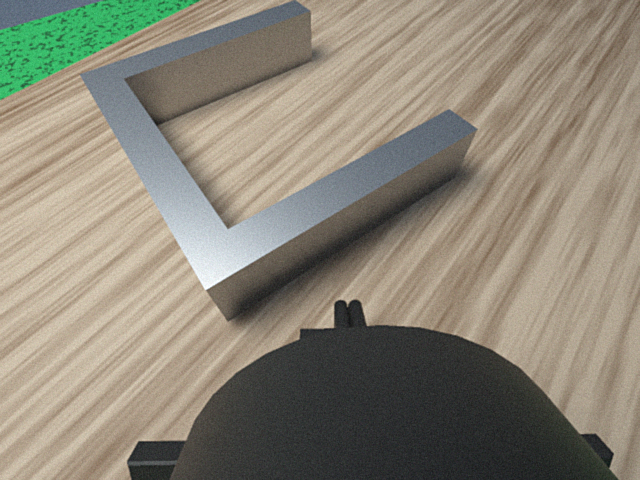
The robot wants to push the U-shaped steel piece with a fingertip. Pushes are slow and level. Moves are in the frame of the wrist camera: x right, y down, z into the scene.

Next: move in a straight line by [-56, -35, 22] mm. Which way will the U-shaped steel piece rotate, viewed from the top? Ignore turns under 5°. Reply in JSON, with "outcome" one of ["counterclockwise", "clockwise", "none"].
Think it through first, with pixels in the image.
The push goes from [347, 323] to [216, 232].
In the image, it goes mostly left.
The center of mass is at [239, 140]. Projected to the push's height, it's at [237, 133].
The push's line passes below the center of mass.
Pushing left, below the center of mass, turns it clockwise.
Answer: {"outcome": "clockwise"}
